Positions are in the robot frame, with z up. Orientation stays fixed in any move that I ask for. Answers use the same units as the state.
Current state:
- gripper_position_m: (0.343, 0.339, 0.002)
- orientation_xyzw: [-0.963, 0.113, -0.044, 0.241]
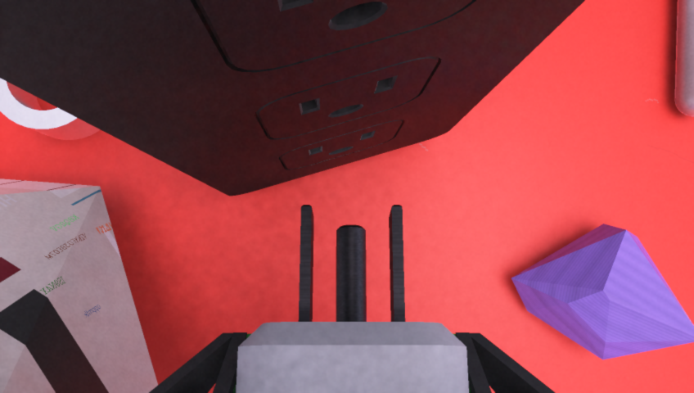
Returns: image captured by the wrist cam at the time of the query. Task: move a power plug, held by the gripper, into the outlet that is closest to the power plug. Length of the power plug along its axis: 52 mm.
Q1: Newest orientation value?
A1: [-0.963, 0.113, -0.044, 0.241]

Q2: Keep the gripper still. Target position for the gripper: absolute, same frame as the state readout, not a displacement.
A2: (0.343, 0.339, 0.002)
